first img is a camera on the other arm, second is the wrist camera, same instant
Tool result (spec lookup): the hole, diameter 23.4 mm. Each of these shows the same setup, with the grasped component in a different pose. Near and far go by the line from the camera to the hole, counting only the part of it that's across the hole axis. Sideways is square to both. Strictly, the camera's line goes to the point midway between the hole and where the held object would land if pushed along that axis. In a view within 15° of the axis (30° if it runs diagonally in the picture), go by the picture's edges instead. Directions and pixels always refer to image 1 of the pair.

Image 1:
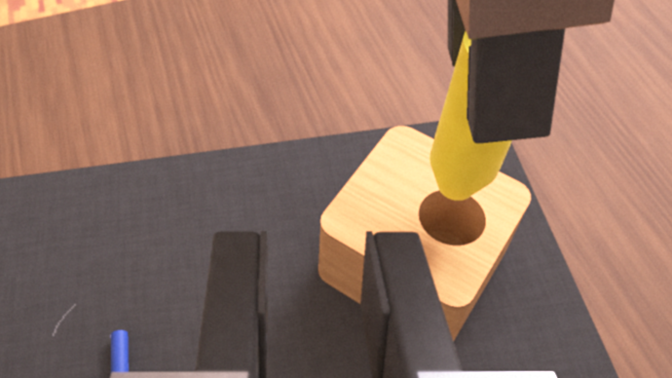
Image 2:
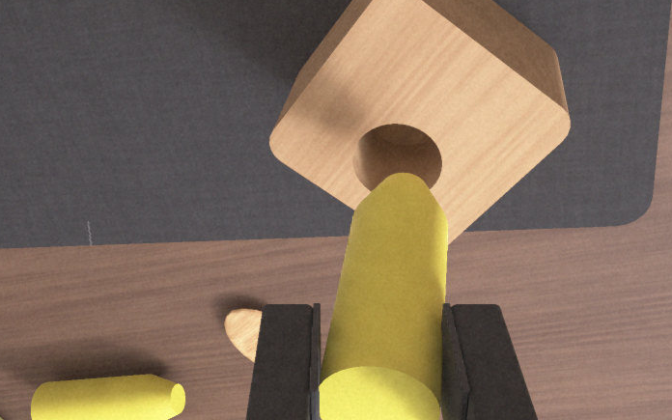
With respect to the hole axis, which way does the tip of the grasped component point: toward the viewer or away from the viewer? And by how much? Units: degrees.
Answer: 1° toward
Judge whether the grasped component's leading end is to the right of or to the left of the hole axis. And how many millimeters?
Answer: 2.1 mm left
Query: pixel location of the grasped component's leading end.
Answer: (455, 185)
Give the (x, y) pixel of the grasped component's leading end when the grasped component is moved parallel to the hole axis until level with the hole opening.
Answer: (447, 209)
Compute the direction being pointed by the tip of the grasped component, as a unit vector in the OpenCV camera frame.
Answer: [0.00, 0.62, 0.79]
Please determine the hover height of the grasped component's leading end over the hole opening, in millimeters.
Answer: 14.9

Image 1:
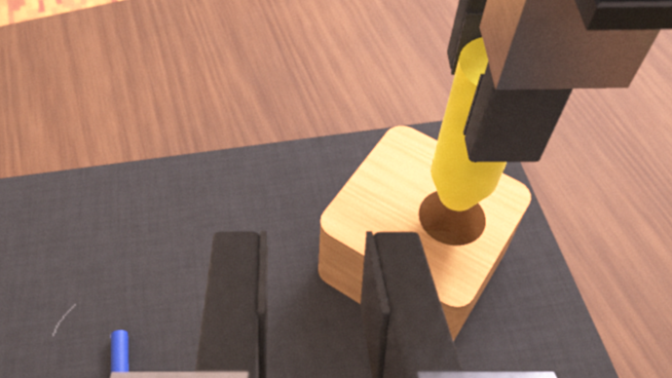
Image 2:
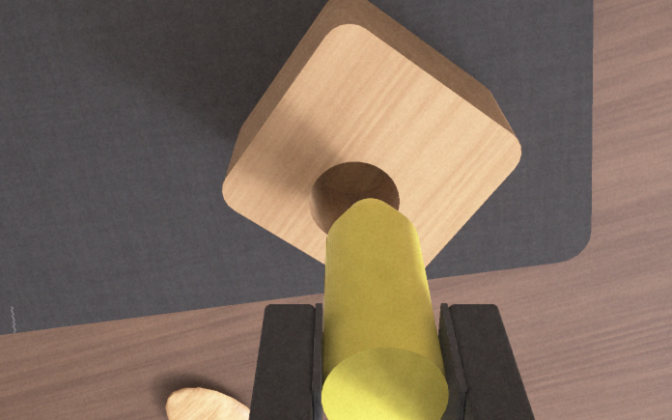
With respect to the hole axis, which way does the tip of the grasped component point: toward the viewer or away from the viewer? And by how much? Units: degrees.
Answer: 0°
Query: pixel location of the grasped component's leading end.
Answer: (457, 196)
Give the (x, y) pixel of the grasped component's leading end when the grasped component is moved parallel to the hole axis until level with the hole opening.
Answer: (453, 207)
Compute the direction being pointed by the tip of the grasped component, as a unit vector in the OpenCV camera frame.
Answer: [0.03, 0.61, 0.79]
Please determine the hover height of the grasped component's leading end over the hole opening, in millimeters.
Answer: 7.3
